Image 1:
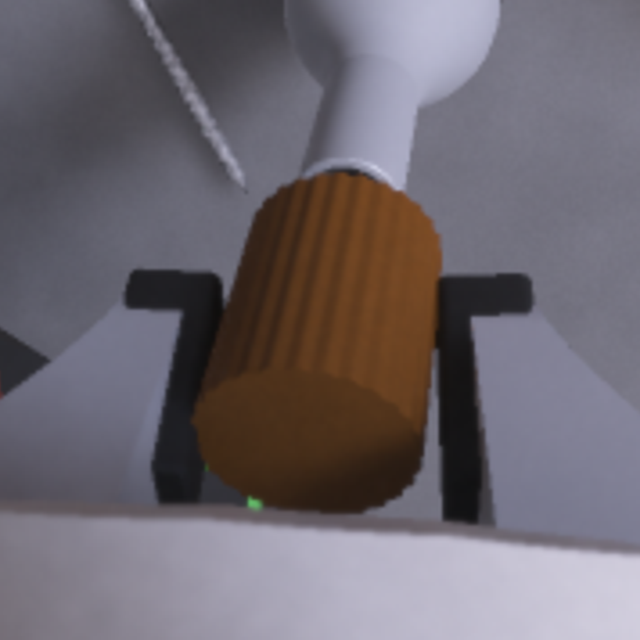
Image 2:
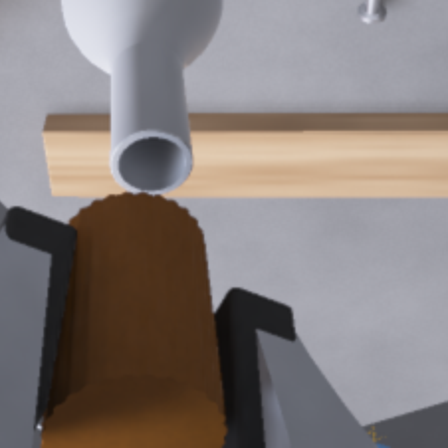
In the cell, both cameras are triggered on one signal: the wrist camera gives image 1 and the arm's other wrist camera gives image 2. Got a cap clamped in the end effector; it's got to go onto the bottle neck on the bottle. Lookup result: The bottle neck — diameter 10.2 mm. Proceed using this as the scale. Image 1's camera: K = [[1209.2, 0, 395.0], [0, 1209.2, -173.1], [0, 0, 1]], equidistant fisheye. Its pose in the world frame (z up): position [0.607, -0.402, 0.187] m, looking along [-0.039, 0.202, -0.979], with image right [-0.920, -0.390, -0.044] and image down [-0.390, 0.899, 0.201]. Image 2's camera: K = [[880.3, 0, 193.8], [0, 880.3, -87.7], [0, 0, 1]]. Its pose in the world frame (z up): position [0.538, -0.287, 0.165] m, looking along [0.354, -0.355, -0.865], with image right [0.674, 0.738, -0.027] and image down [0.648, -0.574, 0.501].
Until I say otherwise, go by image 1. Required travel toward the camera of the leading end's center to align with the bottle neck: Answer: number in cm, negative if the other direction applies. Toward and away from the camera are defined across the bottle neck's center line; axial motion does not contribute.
-0.36
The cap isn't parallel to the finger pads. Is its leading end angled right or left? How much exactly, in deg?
Right, 5 deg
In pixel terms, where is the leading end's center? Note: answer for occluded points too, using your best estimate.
(345, 249)
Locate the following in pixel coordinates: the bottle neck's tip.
(347, 202)
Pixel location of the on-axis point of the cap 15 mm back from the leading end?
(320, 373)
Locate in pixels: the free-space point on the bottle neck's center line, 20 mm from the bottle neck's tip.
(314, 347)
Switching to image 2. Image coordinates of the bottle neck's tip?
(152, 164)
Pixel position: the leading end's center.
(132, 249)
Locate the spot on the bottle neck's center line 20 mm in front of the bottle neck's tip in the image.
(159, 296)
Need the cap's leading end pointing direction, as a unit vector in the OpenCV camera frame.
[-0.07, -0.40, 0.91]
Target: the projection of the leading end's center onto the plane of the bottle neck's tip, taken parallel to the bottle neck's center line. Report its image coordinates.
(130, 181)
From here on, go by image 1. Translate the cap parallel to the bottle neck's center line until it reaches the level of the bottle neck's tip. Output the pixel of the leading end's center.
(361, 175)
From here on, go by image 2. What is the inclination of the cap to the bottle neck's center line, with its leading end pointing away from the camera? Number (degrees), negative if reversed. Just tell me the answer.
1
